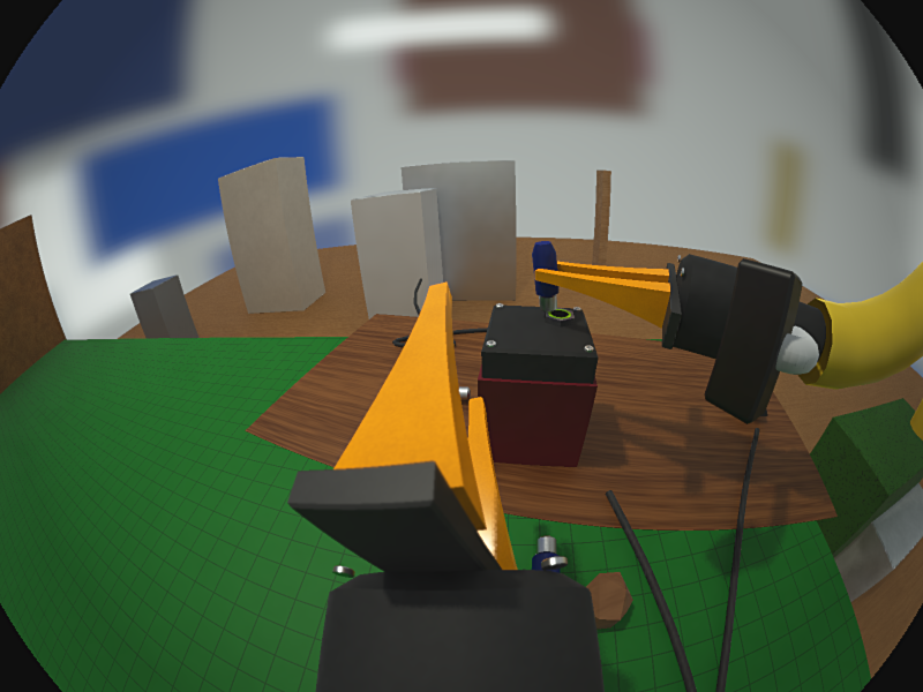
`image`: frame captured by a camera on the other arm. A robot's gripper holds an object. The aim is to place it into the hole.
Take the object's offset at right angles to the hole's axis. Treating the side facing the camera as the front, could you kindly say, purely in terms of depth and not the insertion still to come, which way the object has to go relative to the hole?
Toward the front
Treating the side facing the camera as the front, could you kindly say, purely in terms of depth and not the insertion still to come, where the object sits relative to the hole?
Behind it
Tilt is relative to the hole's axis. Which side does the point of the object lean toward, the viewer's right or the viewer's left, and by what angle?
The viewer's right, 7°
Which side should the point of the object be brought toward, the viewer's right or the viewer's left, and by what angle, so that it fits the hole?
The viewer's left, 7°
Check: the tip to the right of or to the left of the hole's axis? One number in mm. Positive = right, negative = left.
-8.0
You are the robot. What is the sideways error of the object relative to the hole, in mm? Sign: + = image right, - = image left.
-8.0 mm
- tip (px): (548,310)
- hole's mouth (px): (559,313)
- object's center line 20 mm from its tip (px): (546,284)
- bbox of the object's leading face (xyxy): [542, 307, 554, 312]
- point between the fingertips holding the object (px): (541,269)
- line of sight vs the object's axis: 66°
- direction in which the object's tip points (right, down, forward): [0.18, 0.86, 0.48]
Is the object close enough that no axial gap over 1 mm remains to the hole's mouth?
yes
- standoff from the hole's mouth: 0.7 mm
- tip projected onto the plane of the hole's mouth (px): (548,310)
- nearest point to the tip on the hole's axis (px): (559,312)
